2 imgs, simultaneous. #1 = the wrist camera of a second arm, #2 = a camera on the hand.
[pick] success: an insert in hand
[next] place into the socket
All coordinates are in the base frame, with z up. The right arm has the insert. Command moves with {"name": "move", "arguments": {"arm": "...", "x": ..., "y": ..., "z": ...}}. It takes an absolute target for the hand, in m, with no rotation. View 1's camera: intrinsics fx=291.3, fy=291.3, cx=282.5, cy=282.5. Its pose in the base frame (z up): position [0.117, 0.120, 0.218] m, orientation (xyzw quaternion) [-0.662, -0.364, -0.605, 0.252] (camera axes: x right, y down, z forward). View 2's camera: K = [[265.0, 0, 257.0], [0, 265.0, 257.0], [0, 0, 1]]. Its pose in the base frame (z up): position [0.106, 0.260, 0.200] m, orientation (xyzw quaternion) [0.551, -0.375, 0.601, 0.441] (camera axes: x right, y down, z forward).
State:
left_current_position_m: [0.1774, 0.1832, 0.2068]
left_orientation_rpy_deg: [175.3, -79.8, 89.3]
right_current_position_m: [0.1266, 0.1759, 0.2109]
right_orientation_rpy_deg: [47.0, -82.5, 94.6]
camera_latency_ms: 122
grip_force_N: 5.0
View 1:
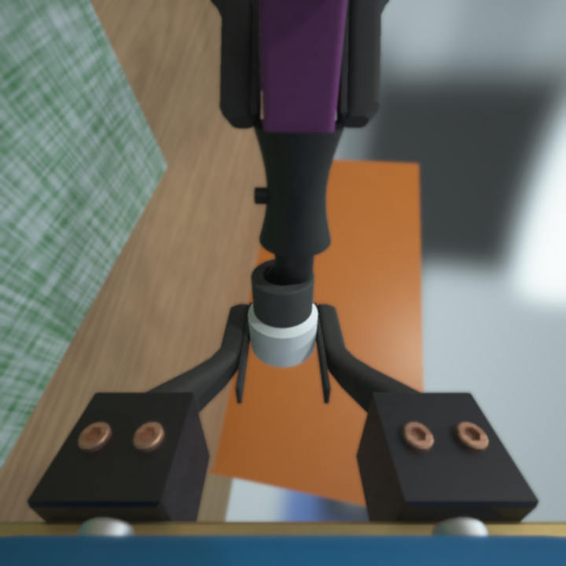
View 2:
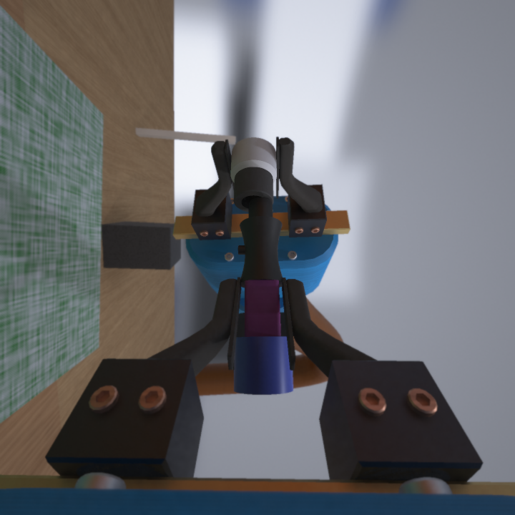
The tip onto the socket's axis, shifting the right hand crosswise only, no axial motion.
{"name": "move", "arguments": {"arm": "right", "x": 0.1266, "y": 0.1755, "z": 0.2083}}
